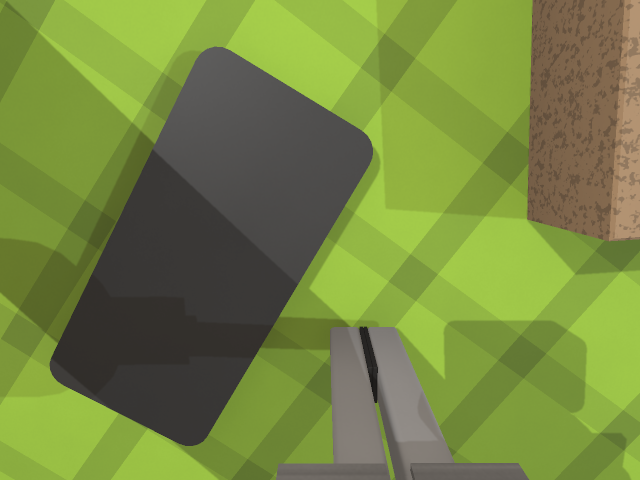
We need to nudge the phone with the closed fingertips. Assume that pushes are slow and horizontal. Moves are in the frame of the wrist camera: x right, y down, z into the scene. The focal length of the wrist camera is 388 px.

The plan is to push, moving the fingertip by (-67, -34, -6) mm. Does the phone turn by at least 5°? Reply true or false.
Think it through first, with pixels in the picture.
The push goes from (363, 340) to (178, 249).
In the picture, it goes mostly left.
The center of mass is at (205, 263).
The push's line passes through the center of mass.
Pushing left, through the center of mass, slides it with almost no turn.
Answer: false

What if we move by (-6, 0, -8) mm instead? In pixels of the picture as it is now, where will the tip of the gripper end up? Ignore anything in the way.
(349, 346)

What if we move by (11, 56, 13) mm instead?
(386, 469)
